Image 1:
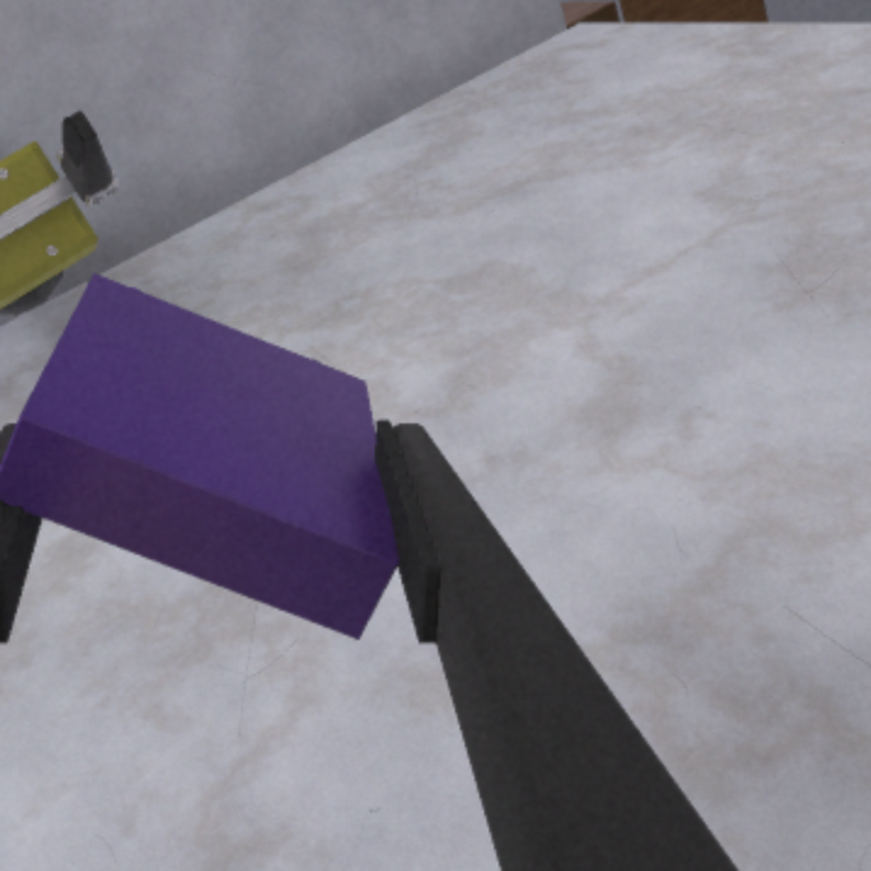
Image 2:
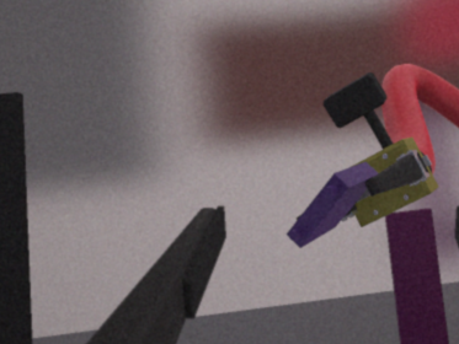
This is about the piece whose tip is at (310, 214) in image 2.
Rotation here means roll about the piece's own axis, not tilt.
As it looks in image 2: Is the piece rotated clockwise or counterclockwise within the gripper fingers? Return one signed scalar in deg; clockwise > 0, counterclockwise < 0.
-22
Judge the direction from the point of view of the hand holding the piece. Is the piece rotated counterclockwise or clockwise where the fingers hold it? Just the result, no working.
clockwise
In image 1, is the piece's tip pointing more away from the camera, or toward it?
away
